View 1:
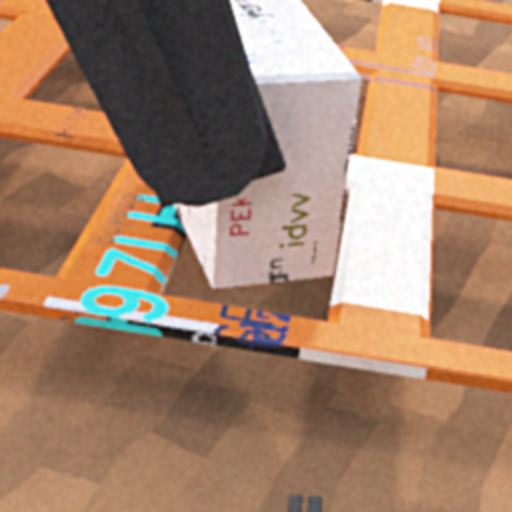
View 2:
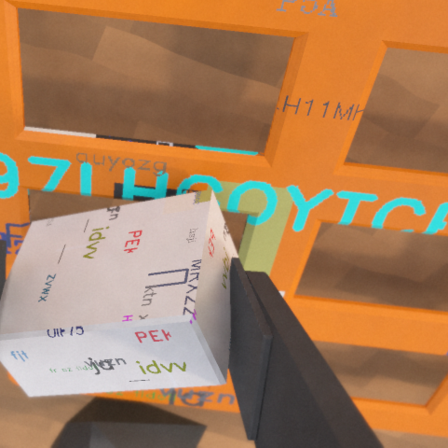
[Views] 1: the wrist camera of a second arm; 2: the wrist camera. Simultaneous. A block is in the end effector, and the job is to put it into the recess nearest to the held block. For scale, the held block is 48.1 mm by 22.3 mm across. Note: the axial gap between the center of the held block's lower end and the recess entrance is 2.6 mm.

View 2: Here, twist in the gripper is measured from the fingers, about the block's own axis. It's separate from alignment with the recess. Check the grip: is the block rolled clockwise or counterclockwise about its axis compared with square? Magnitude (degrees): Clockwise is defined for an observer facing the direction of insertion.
Counterclockwise, 26 degrees
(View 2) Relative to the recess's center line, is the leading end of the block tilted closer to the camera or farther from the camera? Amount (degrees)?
0 degrees
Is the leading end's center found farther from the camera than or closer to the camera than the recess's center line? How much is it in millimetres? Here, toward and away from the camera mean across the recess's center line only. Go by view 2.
Closer, 6.1 mm
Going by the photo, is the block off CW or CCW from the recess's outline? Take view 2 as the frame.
It's off 26° CCW.
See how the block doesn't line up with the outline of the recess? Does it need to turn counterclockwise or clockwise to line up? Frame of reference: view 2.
clockwise
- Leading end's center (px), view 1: (235, 213)
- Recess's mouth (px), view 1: (265, 230)
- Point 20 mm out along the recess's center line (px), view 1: (276, 130)
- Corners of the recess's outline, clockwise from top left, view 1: (214, 161), (351, 183), (328, 316), (159, 288)
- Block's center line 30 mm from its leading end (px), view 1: (245, 60)
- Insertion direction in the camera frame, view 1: [-0.13, 0.78, 0.62]
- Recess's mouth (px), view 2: (133, 246)
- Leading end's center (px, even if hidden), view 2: (134, 236)
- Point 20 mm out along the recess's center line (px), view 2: (125, 305)
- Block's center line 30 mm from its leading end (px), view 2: (109, 330)
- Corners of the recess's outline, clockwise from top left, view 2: (26, 192), (249, 217), (228, 294), (31, 271)
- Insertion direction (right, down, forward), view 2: [0.09, -0.69, 0.72]
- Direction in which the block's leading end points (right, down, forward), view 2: [0.18, -0.67, 0.72]
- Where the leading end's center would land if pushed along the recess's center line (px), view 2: (135, 229)
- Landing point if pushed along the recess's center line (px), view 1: (234, 225)
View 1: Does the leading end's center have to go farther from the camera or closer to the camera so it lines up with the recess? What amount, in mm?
Closer, 0.7 mm
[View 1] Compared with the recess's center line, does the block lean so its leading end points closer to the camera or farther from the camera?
Farther
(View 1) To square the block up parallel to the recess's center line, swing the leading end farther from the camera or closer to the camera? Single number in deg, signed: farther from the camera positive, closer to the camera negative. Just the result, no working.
-5
